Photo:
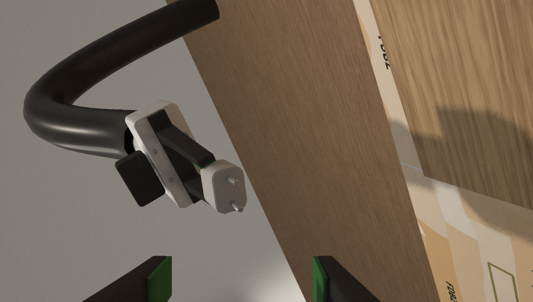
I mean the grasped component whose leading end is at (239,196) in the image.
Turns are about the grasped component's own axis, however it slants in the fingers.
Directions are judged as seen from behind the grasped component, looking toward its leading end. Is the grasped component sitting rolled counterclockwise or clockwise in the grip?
counterclockwise

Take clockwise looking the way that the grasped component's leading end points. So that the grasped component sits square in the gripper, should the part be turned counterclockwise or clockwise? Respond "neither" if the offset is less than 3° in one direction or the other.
clockwise

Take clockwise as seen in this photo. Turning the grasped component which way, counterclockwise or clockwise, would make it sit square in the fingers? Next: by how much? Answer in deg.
counterclockwise, 18°
